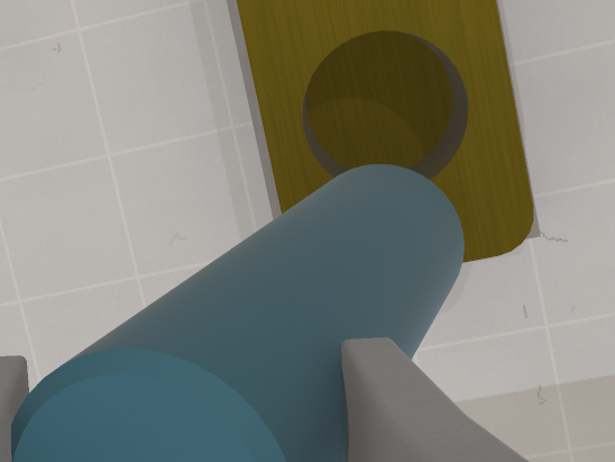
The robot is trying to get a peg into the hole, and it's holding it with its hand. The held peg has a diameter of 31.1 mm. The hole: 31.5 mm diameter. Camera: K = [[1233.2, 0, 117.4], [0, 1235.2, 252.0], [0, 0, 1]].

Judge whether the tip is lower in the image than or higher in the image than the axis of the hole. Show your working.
Tip at x=382, y=242, hole at x=384, y=113
Gap along the axis ≈ 5.1 mm
Pushed straight in, it lands at x=381, y=237
Its miss has a component of 124.8 px down in the image
Scale that way ≈ 5.09 px/mm
Offset = 124.8 / 5.09 = 24.5 mm
Final answer: lower
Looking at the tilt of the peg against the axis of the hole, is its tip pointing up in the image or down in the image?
up
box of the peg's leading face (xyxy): [313, 173, 454, 310]
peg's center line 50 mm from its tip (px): x=324, y=304
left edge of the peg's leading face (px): x=313, y=237
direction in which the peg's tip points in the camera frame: [0.38, -0.20, 0.90]
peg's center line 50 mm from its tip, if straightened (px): x=395, y=298
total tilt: 12 degrees
